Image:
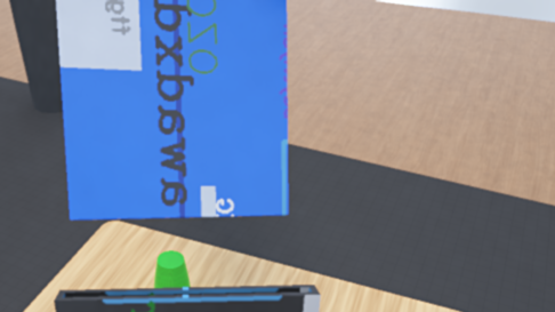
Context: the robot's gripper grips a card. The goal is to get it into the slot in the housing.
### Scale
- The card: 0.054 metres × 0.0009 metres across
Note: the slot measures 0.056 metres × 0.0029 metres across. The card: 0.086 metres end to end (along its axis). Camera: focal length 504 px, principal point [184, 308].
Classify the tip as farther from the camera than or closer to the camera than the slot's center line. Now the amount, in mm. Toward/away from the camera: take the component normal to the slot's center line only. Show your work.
Tip at [184, 217], slot at [186, 292]
Gap along the axis ≈ 13.1 mm
Pushed straight in, it lands at [185, 268]
Its miss has a component of 24.1 px farther from the camera
Scale that way ≈ 1.59 px/mm
Offset = 24.1 / 1.59 = 15.2 mm
So: 15.2 mm farther
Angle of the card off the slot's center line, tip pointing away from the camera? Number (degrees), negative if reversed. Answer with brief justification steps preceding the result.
If it were straight, the card would be seen about 75° from end-on
It's seen about 93° from end-on
Its back end leans 93 - 75 = 18° farther from the camera, so its tip points closer to the camera
So: -18
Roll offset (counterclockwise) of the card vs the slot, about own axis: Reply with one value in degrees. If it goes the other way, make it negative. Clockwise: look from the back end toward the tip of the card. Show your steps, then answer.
Across its tip, its midline runs from [76, 220] to [282, 215]
Matched to the slot, that would run from [78, 221] to [289, 213]
So it's rolled about 13° counterclockwise
So: 13
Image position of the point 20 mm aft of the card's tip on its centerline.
[181, 131]
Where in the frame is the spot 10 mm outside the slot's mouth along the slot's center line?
[186, 250]
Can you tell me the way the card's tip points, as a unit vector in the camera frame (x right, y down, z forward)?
[0.03, 0.99, 0.13]
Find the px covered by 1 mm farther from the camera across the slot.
1.8
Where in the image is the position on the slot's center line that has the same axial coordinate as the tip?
[185, 236]
